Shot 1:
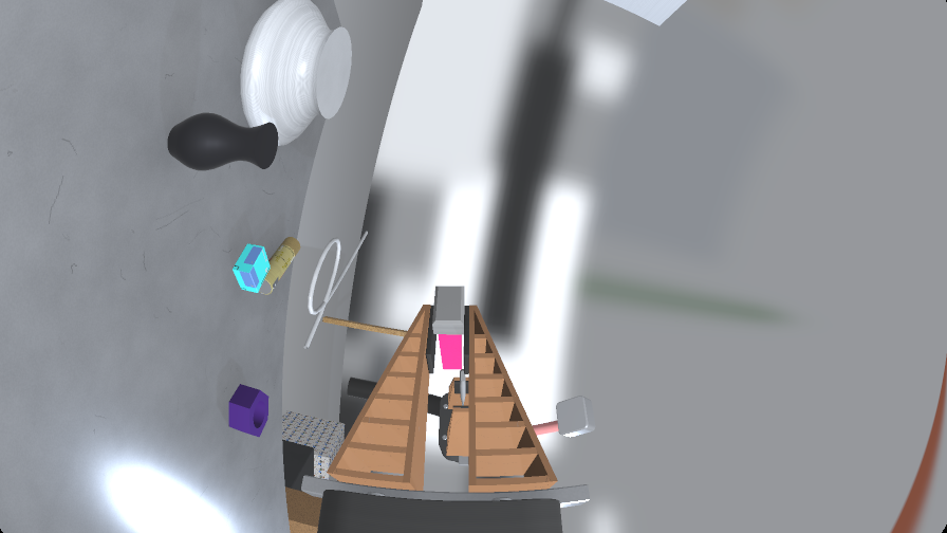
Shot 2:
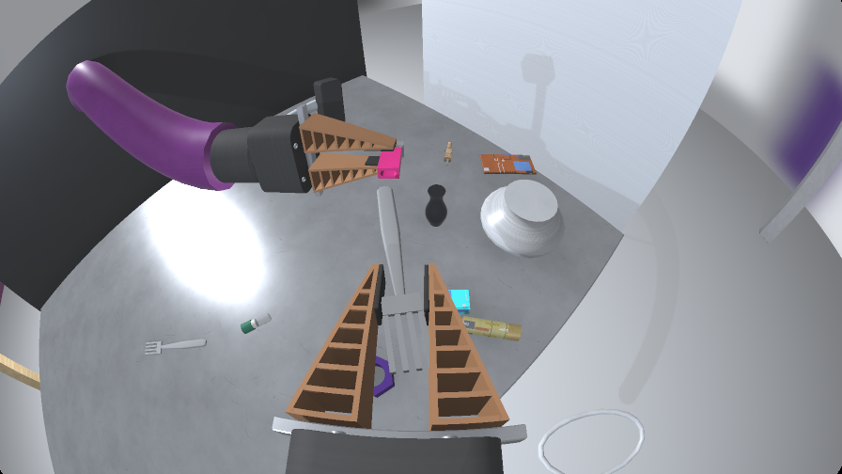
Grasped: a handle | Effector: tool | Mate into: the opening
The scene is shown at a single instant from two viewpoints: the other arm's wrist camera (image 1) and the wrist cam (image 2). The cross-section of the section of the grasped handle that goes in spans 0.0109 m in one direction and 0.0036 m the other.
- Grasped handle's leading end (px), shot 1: [462, 376]
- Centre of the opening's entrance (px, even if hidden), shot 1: [452, 355]
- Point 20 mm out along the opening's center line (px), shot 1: [453, 371]
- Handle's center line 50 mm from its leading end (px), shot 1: [462, 392]
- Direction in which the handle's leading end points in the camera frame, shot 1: [0.02, -0.54, -0.84]
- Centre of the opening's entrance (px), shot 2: [388, 173]
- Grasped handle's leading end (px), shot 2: [384, 187]
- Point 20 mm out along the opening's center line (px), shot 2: [385, 187]
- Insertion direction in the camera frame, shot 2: [0.00, -0.68, 0.74]
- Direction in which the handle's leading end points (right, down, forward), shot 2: [-0.17, -0.68, 0.72]
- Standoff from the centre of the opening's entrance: 27.0 mm
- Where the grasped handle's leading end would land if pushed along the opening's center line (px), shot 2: [387, 167]
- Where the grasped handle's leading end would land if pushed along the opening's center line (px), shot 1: [462, 355]
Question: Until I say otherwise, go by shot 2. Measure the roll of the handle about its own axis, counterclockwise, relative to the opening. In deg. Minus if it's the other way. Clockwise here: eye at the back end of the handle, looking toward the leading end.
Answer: 0.0
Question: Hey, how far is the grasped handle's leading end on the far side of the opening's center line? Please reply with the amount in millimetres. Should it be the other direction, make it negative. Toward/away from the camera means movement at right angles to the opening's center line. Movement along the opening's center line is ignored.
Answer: -4.7
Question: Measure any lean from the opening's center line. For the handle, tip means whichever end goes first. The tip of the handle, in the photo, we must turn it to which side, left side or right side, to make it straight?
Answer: right
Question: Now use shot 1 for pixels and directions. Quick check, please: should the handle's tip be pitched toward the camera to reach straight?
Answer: No
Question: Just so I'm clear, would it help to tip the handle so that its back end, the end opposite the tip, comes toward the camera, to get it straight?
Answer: Yes
